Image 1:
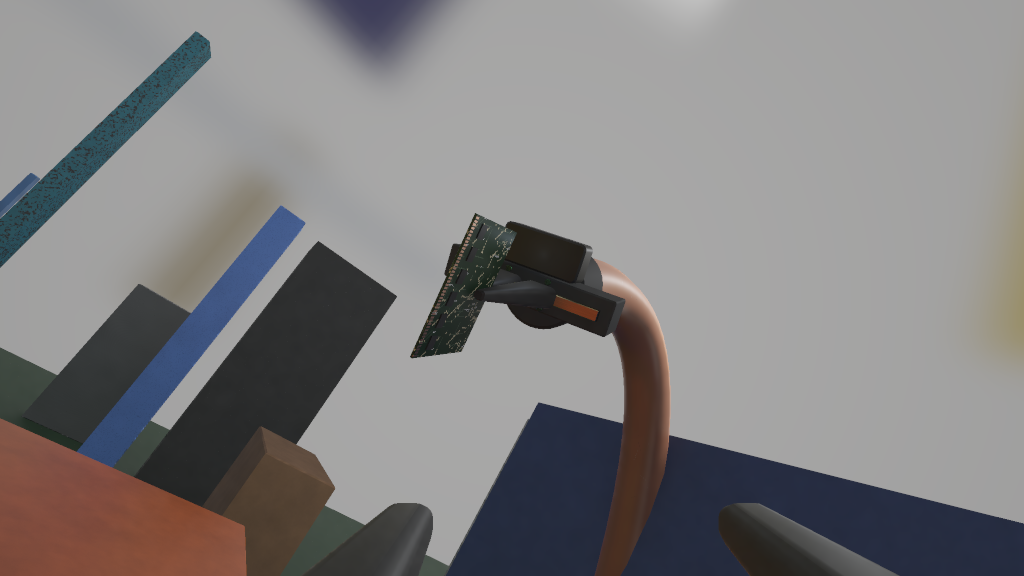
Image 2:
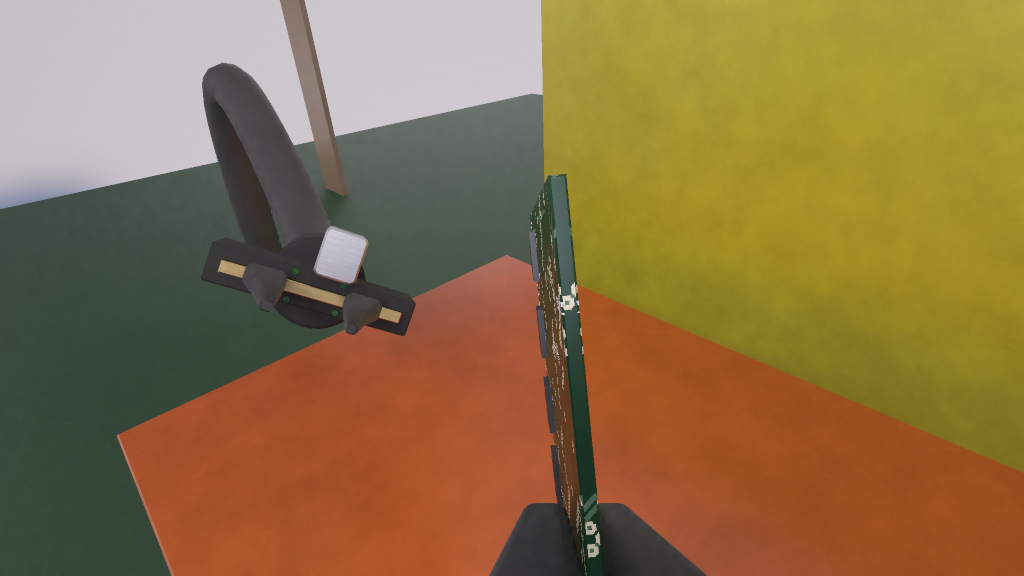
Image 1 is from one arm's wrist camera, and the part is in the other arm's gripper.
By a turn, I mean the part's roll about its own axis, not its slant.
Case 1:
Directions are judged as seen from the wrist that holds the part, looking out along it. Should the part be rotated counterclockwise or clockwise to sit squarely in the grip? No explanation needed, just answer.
clockwise
